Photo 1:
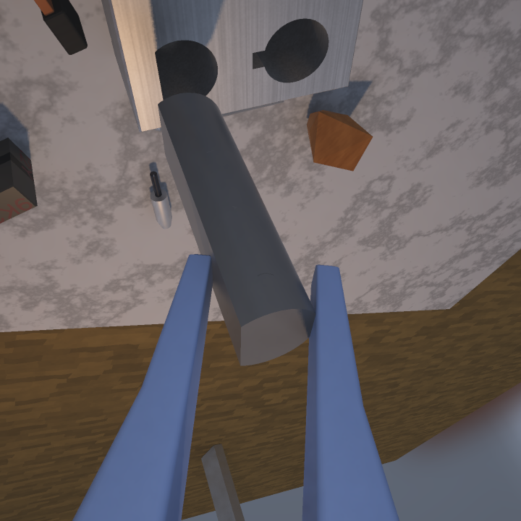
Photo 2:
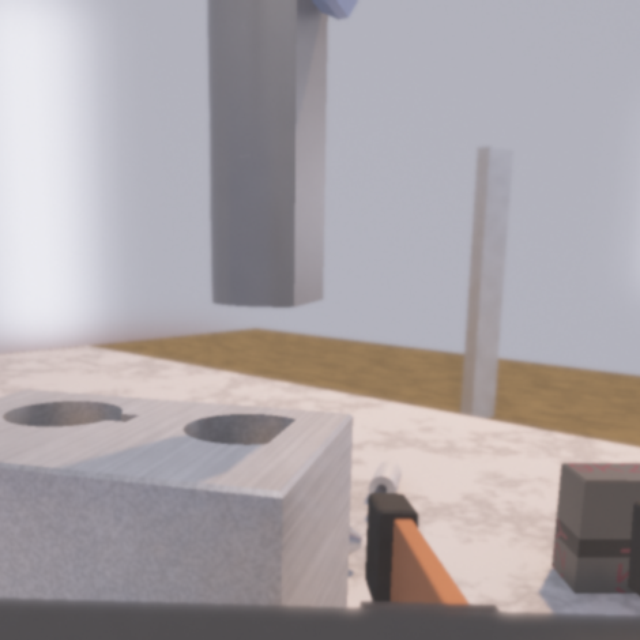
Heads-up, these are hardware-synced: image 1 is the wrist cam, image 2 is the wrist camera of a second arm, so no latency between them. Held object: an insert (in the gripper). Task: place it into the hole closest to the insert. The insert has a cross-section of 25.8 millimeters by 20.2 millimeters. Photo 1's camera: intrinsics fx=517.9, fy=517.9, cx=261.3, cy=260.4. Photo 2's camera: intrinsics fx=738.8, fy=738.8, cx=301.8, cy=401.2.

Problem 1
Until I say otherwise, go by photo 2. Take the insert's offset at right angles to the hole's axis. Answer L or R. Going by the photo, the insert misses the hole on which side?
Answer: R
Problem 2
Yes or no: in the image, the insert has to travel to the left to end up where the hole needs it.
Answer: Yes
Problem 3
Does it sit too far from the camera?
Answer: No.
